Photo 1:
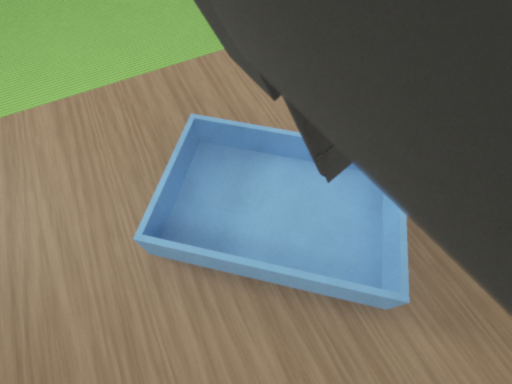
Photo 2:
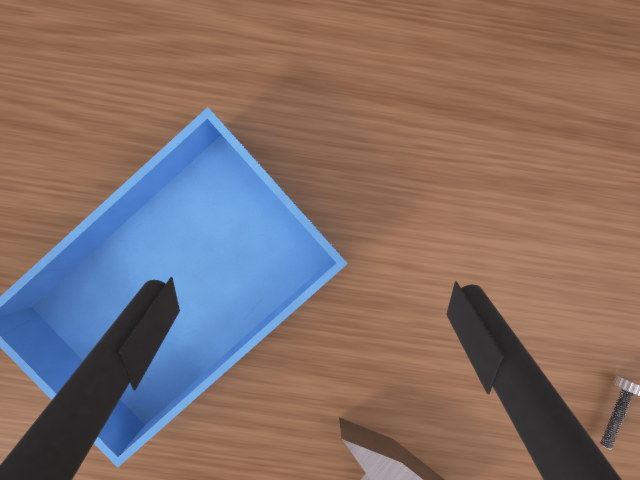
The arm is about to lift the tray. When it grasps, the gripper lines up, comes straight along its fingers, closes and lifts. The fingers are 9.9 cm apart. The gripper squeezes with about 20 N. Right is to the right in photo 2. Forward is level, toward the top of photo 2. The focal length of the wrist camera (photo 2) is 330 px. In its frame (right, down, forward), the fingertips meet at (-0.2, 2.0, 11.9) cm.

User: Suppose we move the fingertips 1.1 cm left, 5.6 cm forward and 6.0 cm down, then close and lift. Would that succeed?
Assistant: Yes
